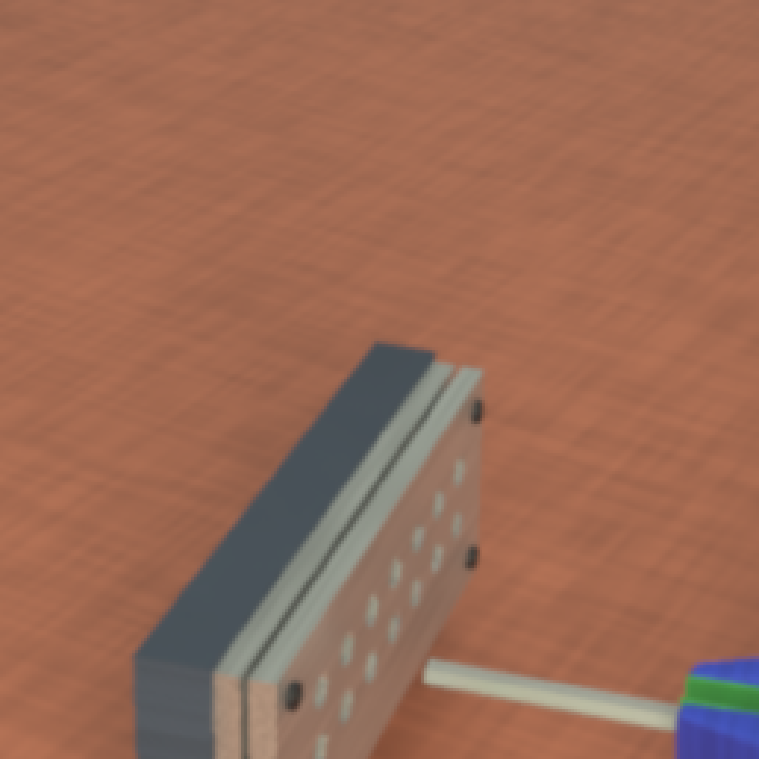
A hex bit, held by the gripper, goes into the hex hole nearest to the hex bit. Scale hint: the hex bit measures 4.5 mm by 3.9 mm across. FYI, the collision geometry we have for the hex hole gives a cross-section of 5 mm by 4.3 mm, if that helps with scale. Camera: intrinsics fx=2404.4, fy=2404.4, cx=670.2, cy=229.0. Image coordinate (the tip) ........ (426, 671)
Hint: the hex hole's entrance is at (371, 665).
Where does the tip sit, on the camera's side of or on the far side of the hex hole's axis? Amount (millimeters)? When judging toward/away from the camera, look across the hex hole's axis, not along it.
camera's side, 2.2 mm
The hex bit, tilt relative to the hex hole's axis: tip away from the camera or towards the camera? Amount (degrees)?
0°
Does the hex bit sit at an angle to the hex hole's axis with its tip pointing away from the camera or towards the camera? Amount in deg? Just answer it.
0°
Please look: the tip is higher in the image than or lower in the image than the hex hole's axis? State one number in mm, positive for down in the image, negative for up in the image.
-0.7
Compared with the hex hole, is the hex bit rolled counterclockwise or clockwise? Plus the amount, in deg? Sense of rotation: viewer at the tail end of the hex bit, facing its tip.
Unclear from this view: probably between 0° and 48° counterclockwise. I'd look again from closer, or from another side.
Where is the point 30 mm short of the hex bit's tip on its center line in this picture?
(609, 706)
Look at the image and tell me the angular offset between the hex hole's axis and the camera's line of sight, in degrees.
75°
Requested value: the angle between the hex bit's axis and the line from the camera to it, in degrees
76°
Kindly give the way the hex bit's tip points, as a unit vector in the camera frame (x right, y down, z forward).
[-0.97, -0.15, 0.18]
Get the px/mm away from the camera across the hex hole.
1.6
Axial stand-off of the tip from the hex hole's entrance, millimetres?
9.7 mm
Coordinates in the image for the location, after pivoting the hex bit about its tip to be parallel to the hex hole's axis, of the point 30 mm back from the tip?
(609, 706)
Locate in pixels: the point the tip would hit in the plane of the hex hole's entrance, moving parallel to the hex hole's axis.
(368, 660)
